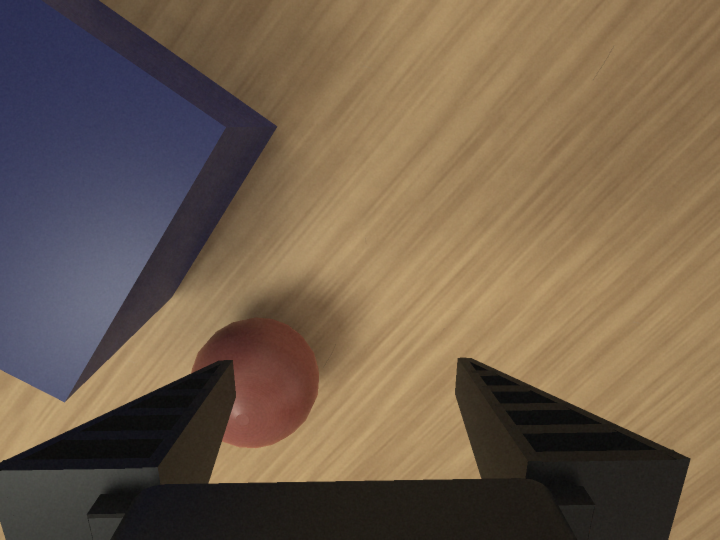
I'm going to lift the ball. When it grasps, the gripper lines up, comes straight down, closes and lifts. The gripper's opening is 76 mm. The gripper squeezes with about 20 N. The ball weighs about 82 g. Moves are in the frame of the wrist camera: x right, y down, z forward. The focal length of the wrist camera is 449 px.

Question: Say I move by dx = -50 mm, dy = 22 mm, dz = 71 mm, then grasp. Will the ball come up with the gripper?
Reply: Yes.

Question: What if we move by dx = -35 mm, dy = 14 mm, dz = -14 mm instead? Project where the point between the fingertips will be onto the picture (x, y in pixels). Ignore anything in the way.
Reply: (230, 433)

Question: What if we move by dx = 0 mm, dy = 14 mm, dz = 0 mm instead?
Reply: (346, 416)

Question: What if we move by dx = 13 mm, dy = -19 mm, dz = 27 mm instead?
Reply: (380, 313)

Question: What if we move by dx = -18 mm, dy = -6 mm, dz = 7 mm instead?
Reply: (296, 357)

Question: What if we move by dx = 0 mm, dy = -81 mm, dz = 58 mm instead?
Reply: (349, 176)

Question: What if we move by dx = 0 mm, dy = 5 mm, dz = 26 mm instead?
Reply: (348, 373)

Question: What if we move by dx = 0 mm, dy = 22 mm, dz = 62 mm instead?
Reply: (350, 392)
